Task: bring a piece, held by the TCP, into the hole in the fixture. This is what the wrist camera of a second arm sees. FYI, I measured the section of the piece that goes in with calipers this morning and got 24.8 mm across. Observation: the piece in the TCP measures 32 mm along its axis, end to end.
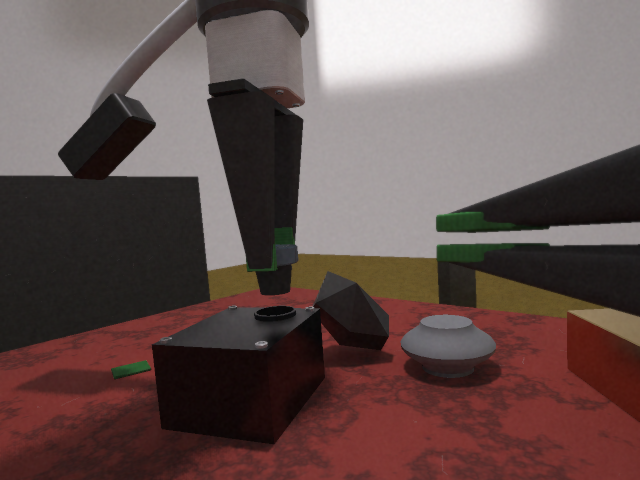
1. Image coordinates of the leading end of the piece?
[275, 292]
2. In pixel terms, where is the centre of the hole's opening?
[275, 310]
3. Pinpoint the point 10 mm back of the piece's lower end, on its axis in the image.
[274, 278]
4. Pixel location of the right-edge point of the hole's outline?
[293, 308]
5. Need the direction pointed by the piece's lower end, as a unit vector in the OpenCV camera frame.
[0.07, 0.99, 0.09]
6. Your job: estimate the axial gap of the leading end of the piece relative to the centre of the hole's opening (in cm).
1.1 cm
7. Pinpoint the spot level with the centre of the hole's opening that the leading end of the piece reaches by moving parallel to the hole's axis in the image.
[276, 308]
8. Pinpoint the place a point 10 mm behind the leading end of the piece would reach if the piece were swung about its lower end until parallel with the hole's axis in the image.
[274, 278]
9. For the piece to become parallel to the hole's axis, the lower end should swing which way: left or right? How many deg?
0°
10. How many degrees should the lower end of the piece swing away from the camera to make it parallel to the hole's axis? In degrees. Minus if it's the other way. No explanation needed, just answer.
+1
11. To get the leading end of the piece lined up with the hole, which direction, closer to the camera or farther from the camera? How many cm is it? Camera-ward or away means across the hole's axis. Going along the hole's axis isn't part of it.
Unclear from this view: somewhere between 1.4 cm closer and 0.2 cm closer. I'd look again from closer, or from another side.
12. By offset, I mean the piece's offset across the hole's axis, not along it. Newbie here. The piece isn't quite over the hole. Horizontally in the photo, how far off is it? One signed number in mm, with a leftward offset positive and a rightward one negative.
-1 mm
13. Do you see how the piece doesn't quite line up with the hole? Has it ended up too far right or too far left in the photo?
It's ended up too far right.
